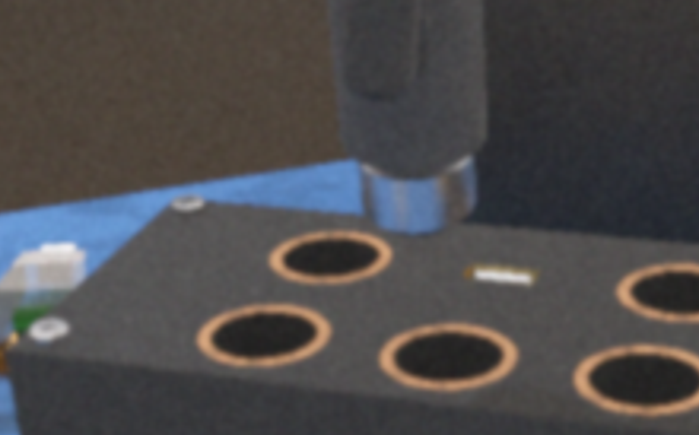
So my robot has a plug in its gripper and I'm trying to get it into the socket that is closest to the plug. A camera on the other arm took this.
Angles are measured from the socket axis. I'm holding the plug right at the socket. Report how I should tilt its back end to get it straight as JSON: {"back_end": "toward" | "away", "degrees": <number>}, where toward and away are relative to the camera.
{"back_end": "away", "degrees": 10.6}
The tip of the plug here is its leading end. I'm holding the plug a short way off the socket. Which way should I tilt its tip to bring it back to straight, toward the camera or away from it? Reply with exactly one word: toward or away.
toward
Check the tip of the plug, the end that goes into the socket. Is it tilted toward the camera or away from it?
Away from it
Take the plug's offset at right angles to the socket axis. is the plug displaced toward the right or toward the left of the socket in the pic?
toward the left
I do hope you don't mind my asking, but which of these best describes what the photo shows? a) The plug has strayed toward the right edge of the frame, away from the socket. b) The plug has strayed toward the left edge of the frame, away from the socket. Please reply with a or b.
b
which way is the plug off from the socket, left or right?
left
